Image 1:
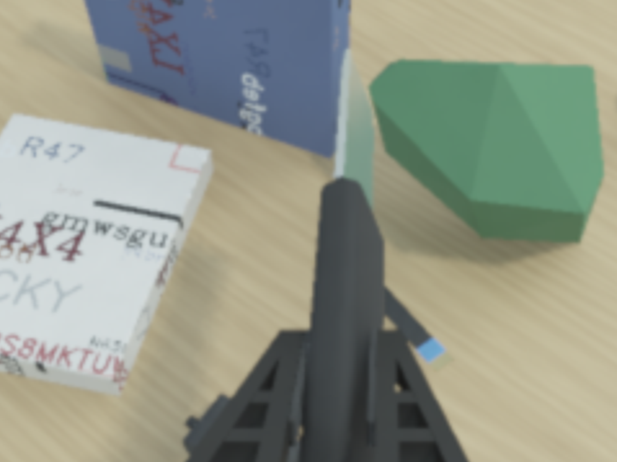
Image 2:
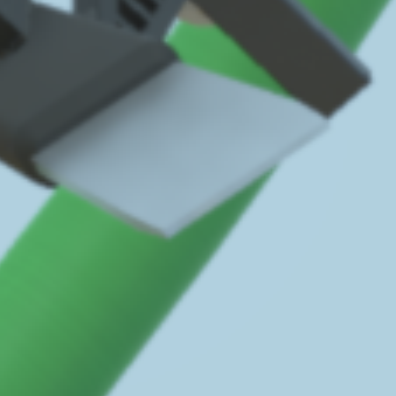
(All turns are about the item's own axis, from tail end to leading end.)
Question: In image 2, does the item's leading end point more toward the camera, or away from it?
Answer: toward
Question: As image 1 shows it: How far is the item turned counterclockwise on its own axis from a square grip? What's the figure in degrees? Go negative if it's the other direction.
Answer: 16
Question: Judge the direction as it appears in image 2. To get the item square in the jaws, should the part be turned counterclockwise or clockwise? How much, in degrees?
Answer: counterclockwise, 16°
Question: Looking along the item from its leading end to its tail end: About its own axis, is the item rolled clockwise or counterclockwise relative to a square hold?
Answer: clockwise
